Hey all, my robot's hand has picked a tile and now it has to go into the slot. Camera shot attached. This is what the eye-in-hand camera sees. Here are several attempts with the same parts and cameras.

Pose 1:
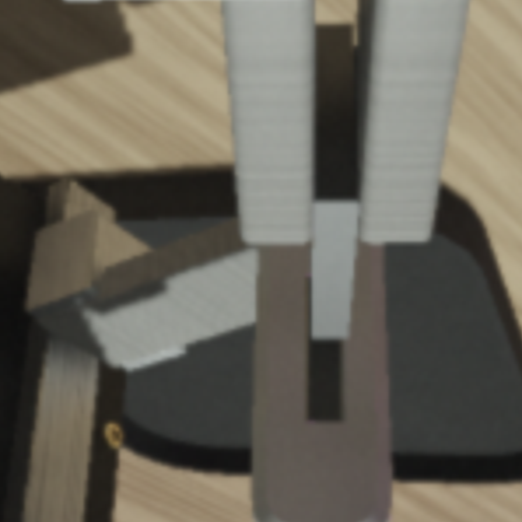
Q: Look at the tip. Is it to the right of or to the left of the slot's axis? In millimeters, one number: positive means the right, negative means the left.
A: +0.1
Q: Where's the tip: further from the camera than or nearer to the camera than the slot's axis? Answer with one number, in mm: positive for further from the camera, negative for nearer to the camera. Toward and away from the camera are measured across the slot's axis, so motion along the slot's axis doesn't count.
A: +3.0
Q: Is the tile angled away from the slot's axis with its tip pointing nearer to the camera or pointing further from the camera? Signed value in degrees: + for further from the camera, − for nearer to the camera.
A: +4.6
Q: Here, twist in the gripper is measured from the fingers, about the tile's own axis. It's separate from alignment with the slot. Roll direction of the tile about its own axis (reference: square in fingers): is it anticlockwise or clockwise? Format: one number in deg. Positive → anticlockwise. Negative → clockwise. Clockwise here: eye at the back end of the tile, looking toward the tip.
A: 0.0
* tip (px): (328,259)
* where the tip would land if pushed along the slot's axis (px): (326,327)
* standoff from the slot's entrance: 18.8 mm

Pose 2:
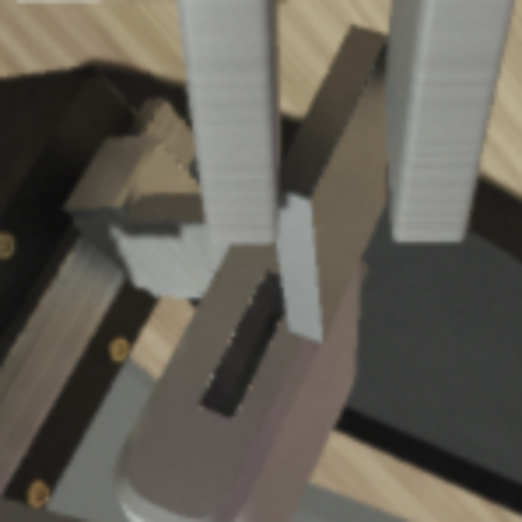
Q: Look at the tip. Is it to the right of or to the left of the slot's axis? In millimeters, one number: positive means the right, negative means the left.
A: +12.7
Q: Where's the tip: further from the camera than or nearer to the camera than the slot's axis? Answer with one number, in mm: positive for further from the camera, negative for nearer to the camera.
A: +2.3
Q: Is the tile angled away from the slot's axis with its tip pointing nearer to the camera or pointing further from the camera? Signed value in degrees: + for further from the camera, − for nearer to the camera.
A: +0.7
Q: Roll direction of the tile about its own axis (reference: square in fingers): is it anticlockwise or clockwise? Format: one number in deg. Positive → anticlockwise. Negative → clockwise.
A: -23.1
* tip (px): (339,264)
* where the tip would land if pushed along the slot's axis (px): (337,323)
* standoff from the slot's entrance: 18.0 mm
